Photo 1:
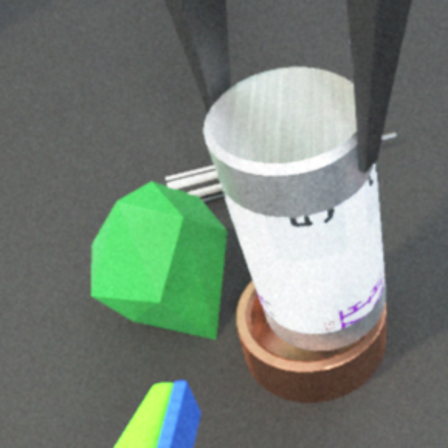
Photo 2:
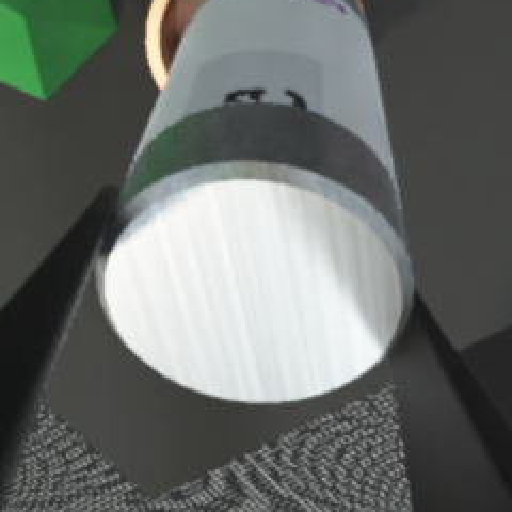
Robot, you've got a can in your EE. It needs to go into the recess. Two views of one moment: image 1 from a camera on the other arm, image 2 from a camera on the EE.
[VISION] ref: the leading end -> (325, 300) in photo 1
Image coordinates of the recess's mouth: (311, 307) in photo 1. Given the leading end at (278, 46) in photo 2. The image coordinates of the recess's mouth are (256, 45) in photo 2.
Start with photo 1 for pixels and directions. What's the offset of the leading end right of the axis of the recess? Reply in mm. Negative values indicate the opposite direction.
+6.4

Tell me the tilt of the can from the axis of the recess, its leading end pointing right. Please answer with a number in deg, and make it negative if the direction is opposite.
+3

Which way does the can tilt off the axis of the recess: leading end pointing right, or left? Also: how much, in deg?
right, 3°

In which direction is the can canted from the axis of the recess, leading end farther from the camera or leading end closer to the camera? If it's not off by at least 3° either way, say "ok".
farther

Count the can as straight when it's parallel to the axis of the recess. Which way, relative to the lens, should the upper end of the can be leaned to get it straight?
Away from the lens

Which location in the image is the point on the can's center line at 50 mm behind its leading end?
(309, 222)

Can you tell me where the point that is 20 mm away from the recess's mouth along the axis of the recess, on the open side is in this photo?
(307, 276)

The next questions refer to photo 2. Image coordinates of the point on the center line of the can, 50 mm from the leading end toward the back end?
(268, 138)

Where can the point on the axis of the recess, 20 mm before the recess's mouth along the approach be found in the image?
(254, 70)

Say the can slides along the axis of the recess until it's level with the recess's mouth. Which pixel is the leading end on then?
(278, 42)

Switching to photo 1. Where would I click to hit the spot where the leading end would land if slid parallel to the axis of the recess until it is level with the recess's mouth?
(326, 306)

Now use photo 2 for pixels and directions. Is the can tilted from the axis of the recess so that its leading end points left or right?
right

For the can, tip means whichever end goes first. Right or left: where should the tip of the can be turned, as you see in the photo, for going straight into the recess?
left
